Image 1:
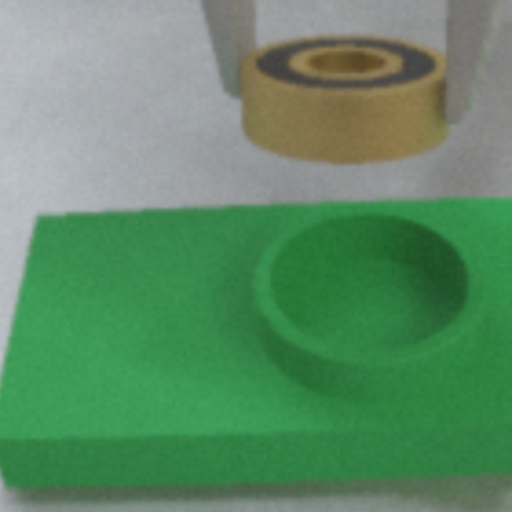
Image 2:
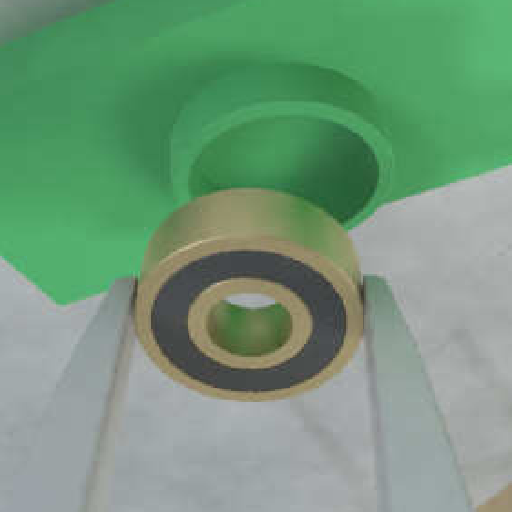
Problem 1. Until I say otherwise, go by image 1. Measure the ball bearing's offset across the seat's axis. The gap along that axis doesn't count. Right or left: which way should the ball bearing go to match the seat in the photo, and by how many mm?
Right, 4.6 mm
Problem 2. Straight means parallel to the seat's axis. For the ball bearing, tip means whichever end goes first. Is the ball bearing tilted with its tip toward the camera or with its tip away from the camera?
It's tilted 15° with its tip toward the camera.
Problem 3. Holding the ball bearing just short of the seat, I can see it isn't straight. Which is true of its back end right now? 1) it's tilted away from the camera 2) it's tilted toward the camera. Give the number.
1
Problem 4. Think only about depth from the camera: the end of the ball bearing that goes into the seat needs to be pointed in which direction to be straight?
Away from the camera
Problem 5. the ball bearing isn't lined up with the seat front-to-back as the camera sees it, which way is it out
back, away from the camera
